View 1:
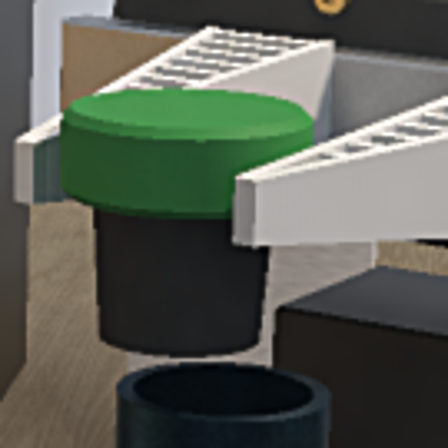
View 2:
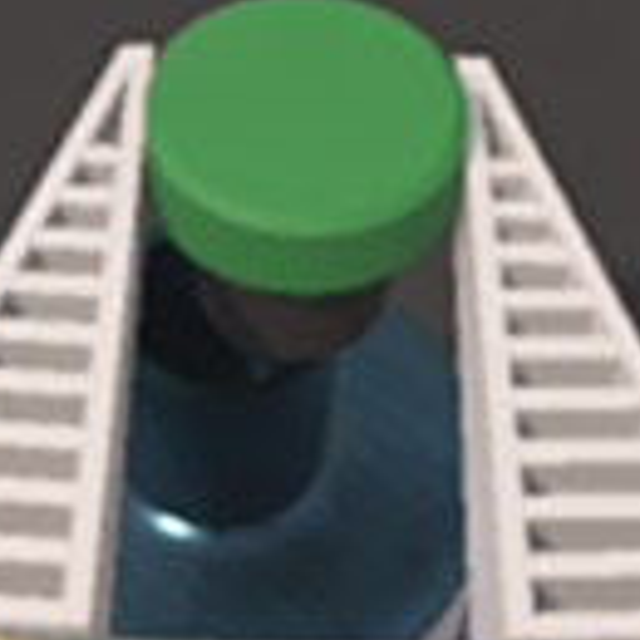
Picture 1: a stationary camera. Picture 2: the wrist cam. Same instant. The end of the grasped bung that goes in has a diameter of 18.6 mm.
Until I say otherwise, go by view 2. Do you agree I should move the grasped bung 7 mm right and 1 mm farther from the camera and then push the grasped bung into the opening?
No. That move goes the wrong way. Shift the grasped bung 7 mm left and 1 mm farther from the camera. Then slide it straight in.
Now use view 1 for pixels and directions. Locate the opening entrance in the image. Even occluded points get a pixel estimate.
(223, 390)
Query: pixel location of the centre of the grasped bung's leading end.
(178, 336)
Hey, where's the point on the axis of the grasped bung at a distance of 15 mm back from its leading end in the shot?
(183, 198)
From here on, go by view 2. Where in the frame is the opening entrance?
(220, 301)
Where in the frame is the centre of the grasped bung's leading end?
(293, 282)
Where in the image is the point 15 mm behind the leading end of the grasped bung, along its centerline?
(300, 176)
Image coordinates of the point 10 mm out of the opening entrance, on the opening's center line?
(221, 235)
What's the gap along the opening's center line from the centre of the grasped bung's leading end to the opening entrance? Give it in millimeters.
4 mm
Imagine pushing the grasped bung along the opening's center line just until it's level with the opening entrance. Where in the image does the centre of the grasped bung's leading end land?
(291, 310)
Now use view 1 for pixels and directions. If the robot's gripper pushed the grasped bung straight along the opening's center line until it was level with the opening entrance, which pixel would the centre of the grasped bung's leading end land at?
(177, 376)
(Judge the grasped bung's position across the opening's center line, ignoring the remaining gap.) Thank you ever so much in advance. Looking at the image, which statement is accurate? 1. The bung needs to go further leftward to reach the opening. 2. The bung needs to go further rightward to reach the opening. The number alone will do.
2
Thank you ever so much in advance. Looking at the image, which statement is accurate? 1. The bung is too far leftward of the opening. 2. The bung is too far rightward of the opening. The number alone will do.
1
